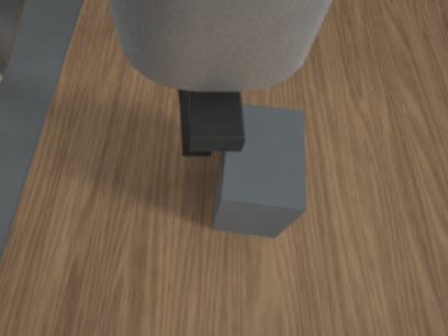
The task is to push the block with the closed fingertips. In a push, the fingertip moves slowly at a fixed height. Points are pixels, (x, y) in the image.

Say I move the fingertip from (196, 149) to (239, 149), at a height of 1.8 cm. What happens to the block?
It slides, and turns clockwise by about 30° (seen from above).
